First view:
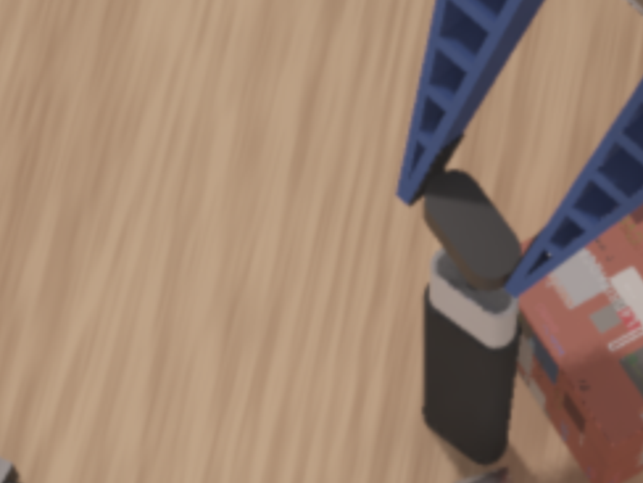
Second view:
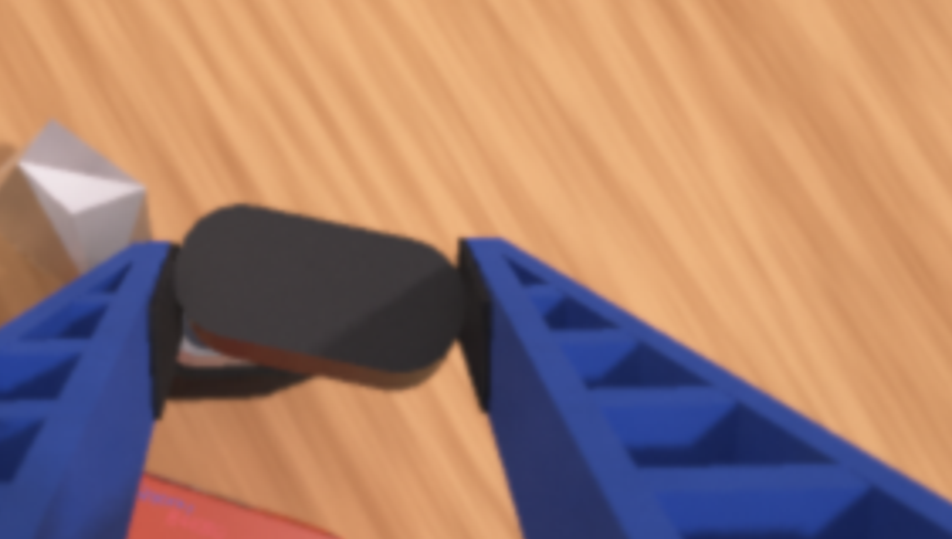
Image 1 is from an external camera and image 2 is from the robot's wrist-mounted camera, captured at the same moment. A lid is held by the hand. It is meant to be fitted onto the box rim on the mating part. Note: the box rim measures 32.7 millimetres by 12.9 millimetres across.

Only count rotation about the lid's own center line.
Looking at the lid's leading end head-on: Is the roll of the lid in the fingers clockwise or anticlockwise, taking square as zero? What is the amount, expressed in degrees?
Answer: anticlockwise, 13 deg
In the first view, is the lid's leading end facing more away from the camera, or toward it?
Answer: away
